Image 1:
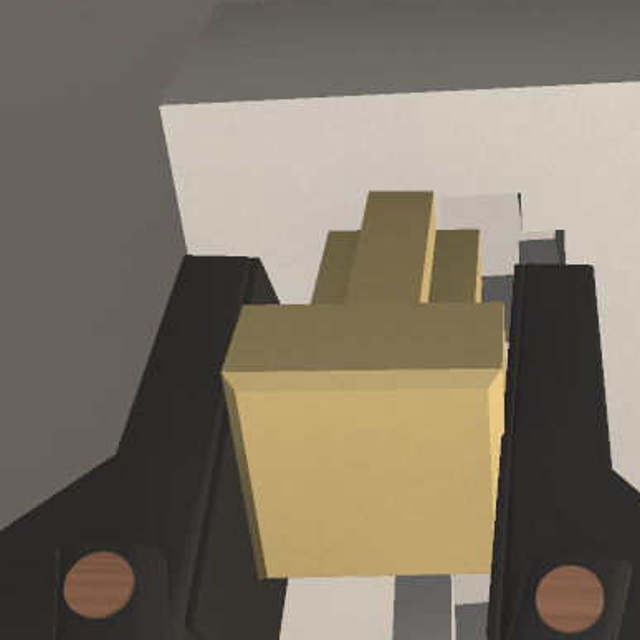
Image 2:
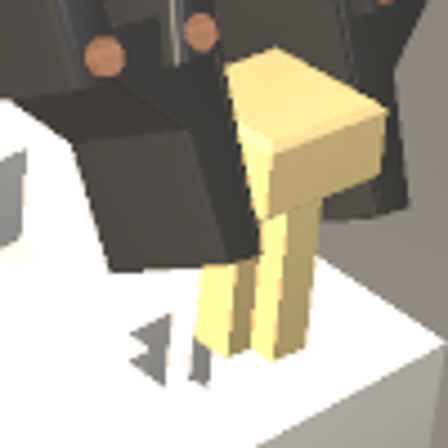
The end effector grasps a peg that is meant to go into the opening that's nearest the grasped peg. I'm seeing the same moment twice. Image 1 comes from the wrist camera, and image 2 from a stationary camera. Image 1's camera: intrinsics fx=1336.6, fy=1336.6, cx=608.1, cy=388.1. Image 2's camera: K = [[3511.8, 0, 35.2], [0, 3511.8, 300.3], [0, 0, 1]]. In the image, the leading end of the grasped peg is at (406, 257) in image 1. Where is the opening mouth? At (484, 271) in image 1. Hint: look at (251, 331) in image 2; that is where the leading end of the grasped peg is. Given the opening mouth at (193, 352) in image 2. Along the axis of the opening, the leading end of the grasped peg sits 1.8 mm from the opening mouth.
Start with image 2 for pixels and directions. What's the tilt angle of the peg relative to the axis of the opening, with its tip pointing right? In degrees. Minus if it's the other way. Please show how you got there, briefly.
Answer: Tip at (251, 331)
30 mm back along its center line: (271, 123)
If it were straight, that would be at (275, 136)
The difference has a component of 5.1 px left
At about 8.21 px/mm, that's 5.1 / 8.21 = 0.6 mm
Its tail end leans asin(0.6 / 30) = 1° that way, so its tip points right
Answer: +1
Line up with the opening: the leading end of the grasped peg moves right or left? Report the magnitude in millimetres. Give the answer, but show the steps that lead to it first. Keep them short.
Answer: Tip at (251, 331), opening at (193, 352)
Gap along the axis ≈ 1.8 mm
Pushed straight in, it lands at (249, 342)
Its miss has a component of 54.5 px right
Scale that way ≈ 7.9 px/mm
Offset = 54.5 / 7.9 = 6.9 mm
Answer: left, 6.9 mm
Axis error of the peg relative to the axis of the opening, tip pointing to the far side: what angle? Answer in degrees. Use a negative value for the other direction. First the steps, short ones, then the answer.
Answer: If it were straight, the peg would be seen about 53° from end-on
It's seen about 59° from end-on
Its tail end leans 59 - 53 = 6° to the far side, so its tip points to the near side
Answer: -6
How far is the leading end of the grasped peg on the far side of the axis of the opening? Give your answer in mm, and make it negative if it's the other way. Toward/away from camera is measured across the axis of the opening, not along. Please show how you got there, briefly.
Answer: Image 2: tip at (251, 331), opening at (193, 352)
Image 1: tip at (406, 257), opening at (484, 271)
Let g be the gap along the axis, d the offset away from image 2's camera, and s the offset to the right in image 2
s ≈ 6.9 mm
In image 2 it looks 3.5 mm out along the axis: 0.79 g + 0.61 d - 0.01 s = 3.5
In image 1 it looks -7.2 mm across the axis (right is positive): -0.74 d - 0.67 s = -7.2
Solving: g = 1.8 mm, d = 3.5 mm
Answer: +3.5
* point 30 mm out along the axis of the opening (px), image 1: (495, 437)
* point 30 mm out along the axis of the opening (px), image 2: (215, 158)
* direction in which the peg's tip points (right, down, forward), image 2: [-0.05, 0.85, 0.52]
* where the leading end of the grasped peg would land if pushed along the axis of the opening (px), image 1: (406, 249)
